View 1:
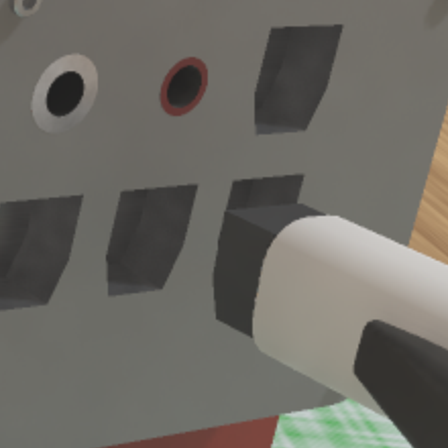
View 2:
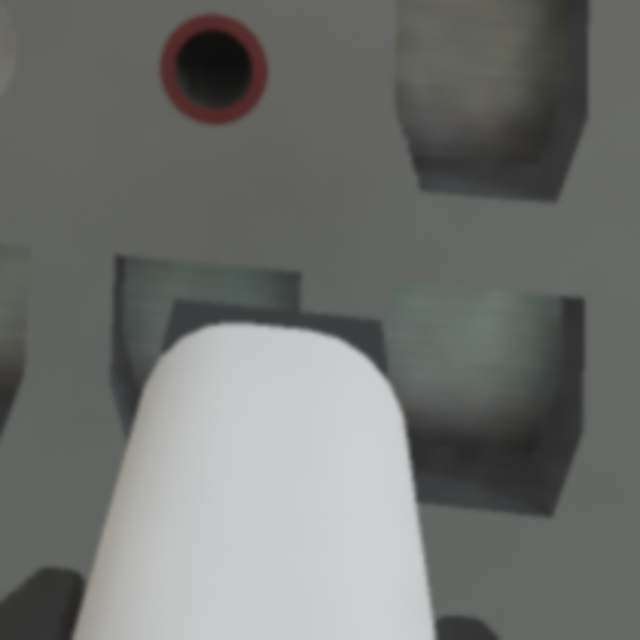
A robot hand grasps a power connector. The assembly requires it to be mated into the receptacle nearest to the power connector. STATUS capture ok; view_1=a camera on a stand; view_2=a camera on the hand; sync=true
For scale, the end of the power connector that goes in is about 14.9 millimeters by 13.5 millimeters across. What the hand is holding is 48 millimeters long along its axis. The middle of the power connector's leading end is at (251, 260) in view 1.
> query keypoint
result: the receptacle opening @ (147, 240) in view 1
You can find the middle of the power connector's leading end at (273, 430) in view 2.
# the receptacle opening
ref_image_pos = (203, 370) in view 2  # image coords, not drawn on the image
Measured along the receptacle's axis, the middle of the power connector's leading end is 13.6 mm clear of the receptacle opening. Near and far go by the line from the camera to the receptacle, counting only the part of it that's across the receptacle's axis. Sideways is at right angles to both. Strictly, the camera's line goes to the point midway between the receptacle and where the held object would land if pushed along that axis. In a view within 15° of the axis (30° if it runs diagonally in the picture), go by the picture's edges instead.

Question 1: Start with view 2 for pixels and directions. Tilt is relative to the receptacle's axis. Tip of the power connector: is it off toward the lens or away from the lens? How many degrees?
Away from the lens, 4°
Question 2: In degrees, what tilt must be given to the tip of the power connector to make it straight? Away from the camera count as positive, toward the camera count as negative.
-4°
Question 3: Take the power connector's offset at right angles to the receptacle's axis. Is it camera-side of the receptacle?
Yes.
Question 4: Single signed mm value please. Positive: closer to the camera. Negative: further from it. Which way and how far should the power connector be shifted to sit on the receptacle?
-2.9
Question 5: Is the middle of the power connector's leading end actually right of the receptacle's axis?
yes
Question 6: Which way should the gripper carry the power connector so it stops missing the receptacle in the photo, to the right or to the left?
It should carry it to the left.
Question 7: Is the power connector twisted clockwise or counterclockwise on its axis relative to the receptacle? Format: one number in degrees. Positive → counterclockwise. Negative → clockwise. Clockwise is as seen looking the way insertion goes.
0
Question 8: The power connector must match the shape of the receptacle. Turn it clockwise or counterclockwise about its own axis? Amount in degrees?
0°
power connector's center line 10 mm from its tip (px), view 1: (306, 287)
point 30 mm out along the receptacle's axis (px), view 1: (309, 339)
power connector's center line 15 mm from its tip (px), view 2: (266, 542)
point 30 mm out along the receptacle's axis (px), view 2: (173, 620)
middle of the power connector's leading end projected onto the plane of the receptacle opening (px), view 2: (274, 339)
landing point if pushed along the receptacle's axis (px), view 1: (180, 219)
